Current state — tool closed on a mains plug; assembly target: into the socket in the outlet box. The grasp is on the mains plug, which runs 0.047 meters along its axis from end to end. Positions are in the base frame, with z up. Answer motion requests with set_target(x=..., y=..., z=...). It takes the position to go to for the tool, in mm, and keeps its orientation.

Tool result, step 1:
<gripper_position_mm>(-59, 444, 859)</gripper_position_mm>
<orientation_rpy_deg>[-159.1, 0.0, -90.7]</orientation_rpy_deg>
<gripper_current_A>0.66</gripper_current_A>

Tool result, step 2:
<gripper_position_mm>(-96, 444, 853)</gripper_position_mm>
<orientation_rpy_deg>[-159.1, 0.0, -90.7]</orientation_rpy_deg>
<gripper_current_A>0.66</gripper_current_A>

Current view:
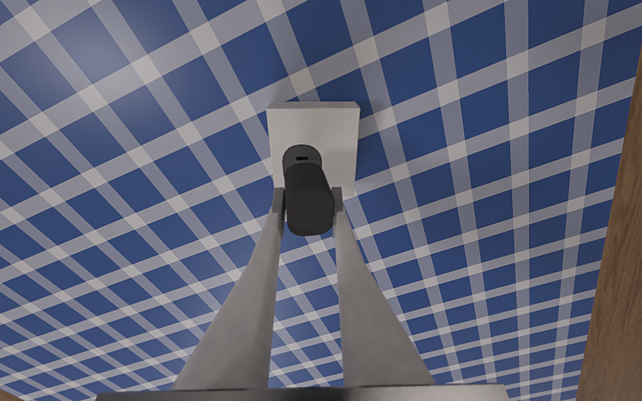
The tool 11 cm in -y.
set_target(x=-96, y=334, z=853)

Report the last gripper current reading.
0.66 A
